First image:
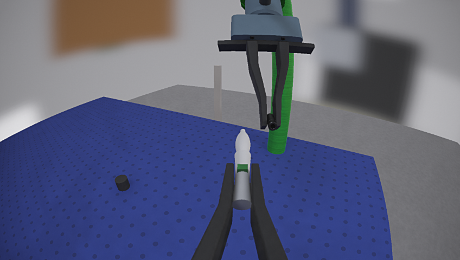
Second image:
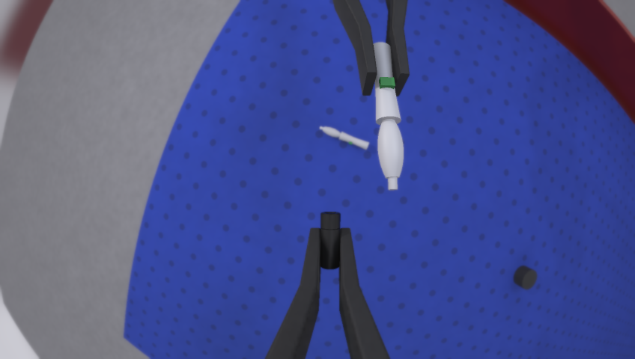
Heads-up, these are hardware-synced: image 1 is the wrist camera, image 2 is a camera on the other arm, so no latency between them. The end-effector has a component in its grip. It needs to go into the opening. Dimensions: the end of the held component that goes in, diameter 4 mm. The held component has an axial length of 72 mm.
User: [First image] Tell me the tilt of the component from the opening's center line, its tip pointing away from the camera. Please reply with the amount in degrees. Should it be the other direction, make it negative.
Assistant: -10
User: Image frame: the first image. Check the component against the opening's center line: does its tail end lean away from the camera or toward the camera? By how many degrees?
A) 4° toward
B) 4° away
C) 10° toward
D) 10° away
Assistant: D
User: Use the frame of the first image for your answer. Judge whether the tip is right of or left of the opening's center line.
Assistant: left
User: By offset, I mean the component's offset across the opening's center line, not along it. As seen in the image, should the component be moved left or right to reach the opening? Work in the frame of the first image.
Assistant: Right
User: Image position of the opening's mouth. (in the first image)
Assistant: (272, 126)
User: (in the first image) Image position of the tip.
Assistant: (242, 130)
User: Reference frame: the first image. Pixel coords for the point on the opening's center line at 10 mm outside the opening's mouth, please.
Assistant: (274, 131)
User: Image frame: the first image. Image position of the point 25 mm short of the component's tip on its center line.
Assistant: (242, 150)
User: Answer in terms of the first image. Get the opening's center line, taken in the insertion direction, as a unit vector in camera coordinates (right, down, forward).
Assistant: [0.08, -0.41, 0.91]
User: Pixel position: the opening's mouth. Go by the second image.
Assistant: (330, 212)
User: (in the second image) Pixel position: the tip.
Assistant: (393, 189)
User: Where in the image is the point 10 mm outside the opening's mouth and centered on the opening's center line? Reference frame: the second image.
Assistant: (330, 189)
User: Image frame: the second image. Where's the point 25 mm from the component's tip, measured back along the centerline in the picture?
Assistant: (389, 133)
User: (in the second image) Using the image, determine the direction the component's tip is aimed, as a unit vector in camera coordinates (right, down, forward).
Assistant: [0.00, 0.99, -0.17]
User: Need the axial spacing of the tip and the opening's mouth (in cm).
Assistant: 1.0
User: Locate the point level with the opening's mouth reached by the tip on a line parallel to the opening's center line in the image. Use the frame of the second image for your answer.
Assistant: (392, 212)
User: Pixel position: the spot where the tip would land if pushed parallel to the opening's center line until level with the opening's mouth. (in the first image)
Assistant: (243, 126)
